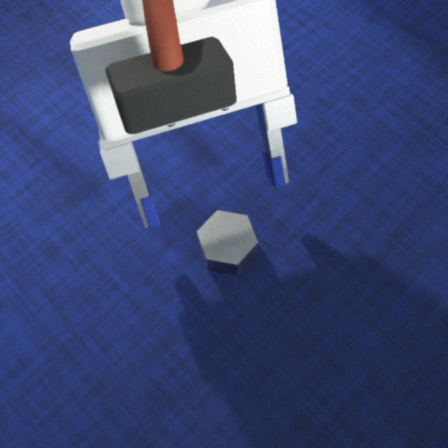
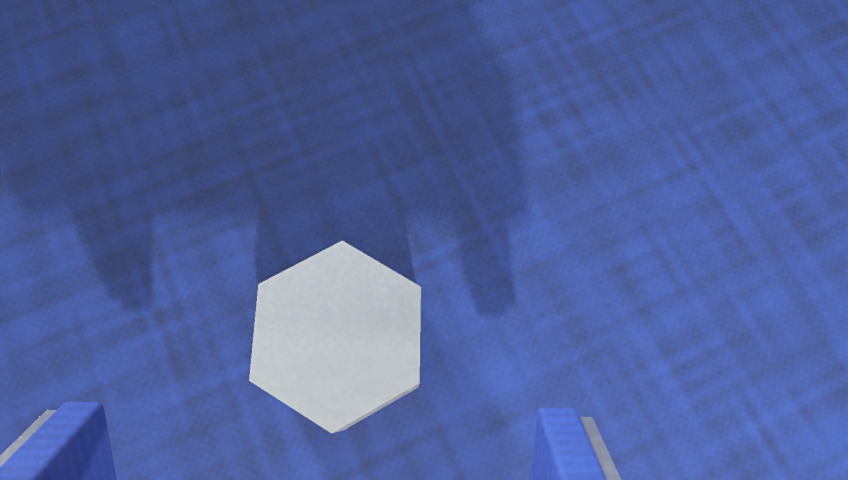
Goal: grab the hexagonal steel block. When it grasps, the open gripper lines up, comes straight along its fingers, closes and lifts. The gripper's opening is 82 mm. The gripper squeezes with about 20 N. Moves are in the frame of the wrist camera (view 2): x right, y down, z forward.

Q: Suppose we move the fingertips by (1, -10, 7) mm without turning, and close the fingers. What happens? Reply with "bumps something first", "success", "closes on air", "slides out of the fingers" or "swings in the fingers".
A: closes on air

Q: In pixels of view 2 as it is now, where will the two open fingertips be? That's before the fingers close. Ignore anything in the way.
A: (134, 386) and (530, 391)

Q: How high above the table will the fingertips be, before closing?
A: 31 mm

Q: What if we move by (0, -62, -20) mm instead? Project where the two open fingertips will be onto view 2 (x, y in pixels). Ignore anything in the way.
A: (41, 105) and (554, 116)

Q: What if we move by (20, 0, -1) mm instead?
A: (210, 448) and (635, 453)
